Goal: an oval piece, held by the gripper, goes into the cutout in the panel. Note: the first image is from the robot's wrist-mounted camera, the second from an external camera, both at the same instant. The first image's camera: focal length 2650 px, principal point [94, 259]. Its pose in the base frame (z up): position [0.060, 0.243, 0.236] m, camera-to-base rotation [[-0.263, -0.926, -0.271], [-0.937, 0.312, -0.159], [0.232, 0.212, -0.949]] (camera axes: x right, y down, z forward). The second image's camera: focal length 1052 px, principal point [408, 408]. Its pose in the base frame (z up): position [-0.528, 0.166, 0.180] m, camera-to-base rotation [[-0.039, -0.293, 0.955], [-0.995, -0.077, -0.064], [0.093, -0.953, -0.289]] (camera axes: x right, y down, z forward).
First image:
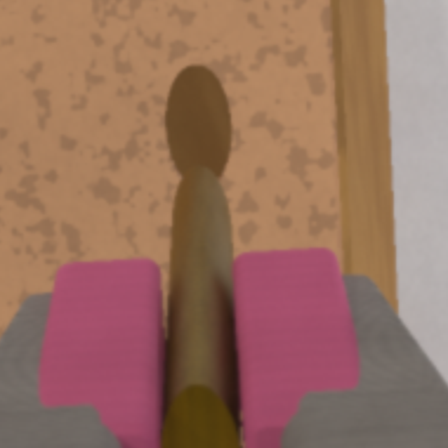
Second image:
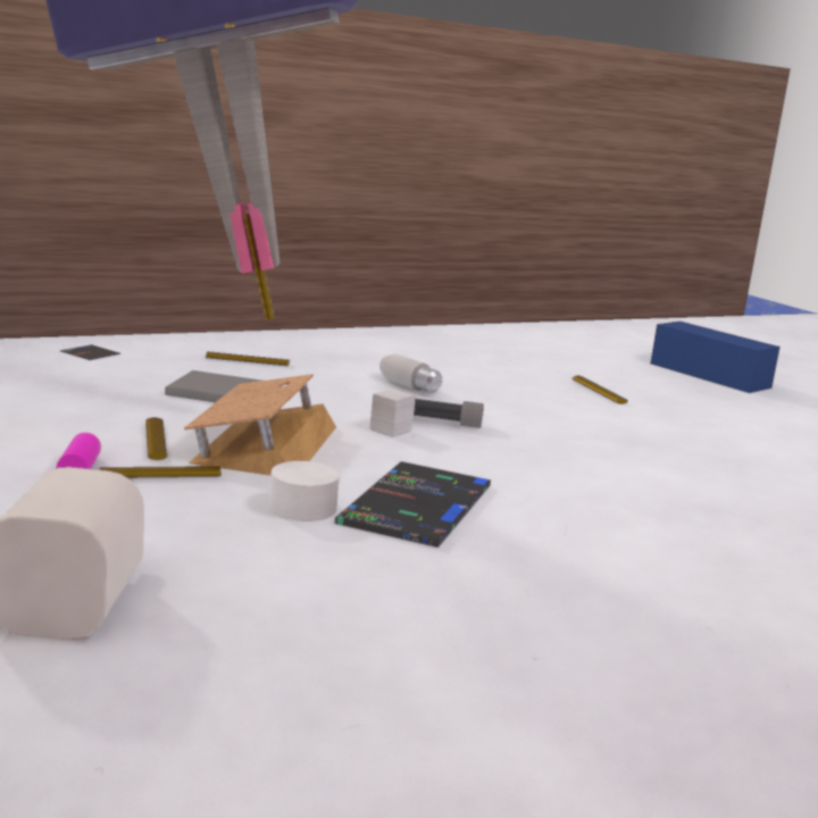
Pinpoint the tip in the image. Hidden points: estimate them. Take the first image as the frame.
[202, 230]
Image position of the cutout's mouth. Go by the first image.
[198, 127]
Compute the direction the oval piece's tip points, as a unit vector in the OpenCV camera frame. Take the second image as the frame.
[0.18, 0.95, 0.24]
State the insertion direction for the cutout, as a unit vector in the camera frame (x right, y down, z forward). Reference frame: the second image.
[0.17, 0.95, 0.24]
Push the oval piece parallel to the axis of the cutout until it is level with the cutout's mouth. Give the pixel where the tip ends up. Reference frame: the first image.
[200, 133]
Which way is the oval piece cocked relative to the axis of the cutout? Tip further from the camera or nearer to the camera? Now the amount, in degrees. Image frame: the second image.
0°
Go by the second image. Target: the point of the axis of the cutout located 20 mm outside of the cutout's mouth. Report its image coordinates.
[276, 347]
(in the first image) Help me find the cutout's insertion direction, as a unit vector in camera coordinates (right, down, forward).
[0.04, -0.24, 0.97]
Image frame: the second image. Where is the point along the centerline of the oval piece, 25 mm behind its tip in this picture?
[260, 270]
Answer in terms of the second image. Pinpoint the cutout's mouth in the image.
[284, 384]
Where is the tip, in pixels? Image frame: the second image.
[270, 318]
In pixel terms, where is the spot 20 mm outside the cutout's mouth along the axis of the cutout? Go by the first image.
[199, 177]
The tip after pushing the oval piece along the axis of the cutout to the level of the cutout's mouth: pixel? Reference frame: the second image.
[284, 384]
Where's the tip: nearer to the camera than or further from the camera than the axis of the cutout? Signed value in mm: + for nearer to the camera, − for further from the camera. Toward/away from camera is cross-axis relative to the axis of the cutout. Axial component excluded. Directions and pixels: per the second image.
+1
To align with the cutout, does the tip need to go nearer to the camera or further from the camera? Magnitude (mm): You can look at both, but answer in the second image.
1 mm further
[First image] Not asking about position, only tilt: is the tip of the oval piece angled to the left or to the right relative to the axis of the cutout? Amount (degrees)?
0°
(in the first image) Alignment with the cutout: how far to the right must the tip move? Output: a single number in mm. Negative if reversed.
0
